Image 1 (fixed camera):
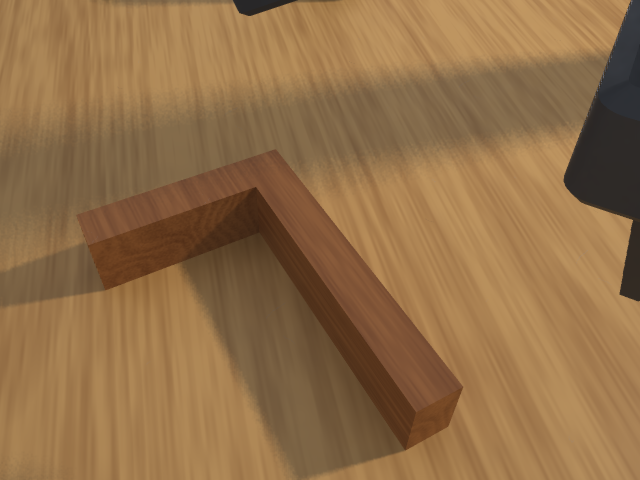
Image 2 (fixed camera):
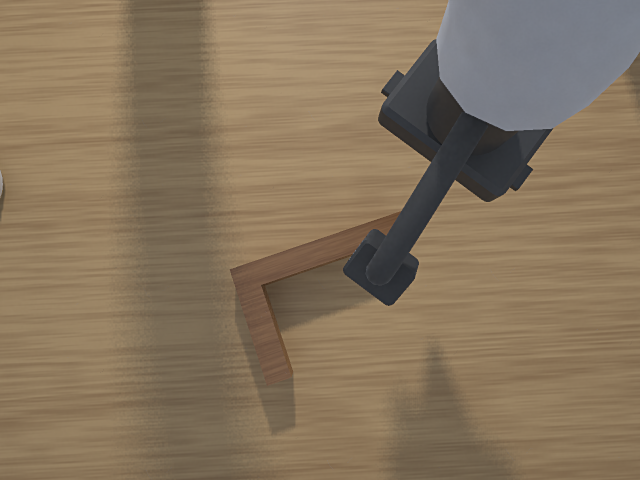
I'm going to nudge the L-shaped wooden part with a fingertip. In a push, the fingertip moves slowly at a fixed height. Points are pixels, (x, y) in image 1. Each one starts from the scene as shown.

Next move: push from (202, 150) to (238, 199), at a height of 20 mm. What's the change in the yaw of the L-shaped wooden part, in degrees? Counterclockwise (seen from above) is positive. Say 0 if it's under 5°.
0

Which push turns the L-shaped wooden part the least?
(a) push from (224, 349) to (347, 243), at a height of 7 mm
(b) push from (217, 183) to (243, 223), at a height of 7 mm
(b)

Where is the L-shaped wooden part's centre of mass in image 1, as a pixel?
(275, 260)
